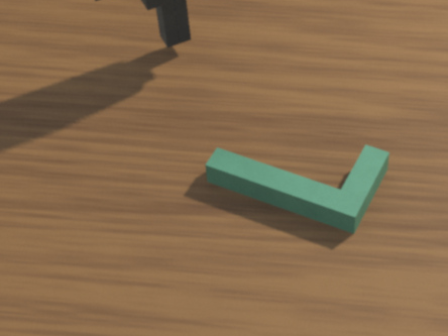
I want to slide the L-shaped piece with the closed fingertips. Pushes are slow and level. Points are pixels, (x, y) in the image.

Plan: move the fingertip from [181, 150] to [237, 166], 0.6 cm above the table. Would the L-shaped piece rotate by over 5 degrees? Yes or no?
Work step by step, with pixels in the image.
In the image, it goes mostly right.
The center of mass is at [307, 186].
The push's line passes through the center of mass.
Pushing right, through the center of mass, slides it with almost no turn.
Answer: No
